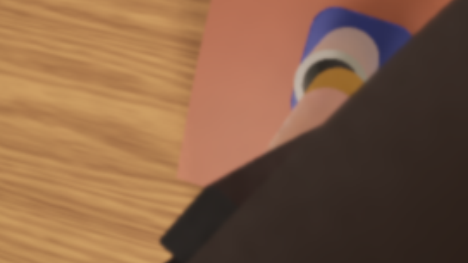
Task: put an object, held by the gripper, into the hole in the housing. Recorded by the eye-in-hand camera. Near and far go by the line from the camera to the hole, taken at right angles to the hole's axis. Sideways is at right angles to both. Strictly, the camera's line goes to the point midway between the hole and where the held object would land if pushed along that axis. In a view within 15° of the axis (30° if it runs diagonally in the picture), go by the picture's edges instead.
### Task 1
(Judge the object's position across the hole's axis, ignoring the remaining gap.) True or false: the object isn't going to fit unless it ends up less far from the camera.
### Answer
False
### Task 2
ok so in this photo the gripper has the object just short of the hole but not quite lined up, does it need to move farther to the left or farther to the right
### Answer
farther to the left
